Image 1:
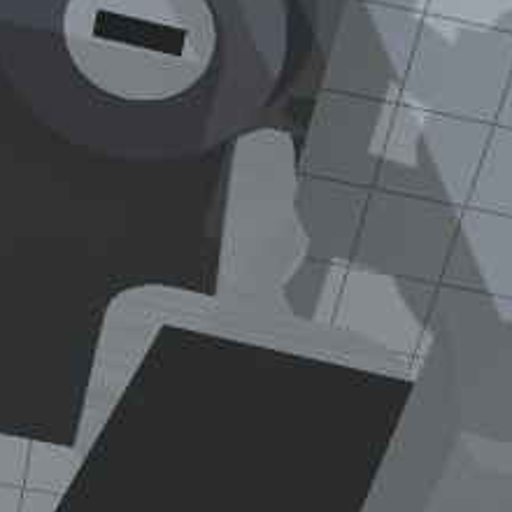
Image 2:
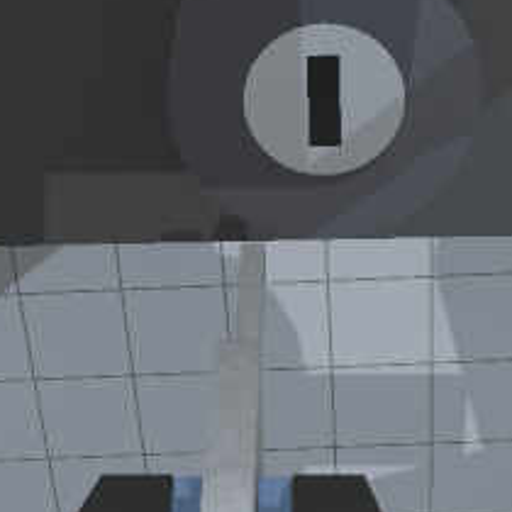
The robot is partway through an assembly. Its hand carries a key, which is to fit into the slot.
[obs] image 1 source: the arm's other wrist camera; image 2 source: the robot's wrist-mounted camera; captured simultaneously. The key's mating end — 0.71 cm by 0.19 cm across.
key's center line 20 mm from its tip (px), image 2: [246, 391]
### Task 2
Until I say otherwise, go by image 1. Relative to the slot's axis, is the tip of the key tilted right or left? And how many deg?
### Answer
right, 1 degree
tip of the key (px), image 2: [254, 262]
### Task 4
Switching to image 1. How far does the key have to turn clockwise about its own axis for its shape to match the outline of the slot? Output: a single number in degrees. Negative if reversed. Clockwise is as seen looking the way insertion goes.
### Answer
-1
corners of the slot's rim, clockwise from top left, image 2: [306, 55], [340, 54], [340, 145], [308, 146]
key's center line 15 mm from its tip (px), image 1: [268, 230]
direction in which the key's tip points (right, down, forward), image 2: [0.01, -0.58, 0.81]
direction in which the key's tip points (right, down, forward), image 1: [0.01, -0.59, 0.81]
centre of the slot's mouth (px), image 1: [139, 33]
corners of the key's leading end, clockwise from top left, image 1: [267, 127], [290, 133], [284, 151], [261, 145]
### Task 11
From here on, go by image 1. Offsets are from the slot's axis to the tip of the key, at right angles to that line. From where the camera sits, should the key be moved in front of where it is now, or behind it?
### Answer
in front
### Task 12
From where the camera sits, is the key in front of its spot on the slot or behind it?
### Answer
behind
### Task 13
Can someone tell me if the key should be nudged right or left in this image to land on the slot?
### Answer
It should be nudged left.
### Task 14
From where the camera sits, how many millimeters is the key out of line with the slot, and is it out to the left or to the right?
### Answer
13.1 mm, to the right
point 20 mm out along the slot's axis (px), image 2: [328, 218]
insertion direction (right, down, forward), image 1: [-0.01, -0.59, 0.81]
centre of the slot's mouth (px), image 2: [324, 101]
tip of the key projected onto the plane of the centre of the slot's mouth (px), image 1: [276, 129]
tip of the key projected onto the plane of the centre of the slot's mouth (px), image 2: [254, 251]
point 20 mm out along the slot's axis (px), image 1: [114, 148]
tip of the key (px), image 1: [275, 139]
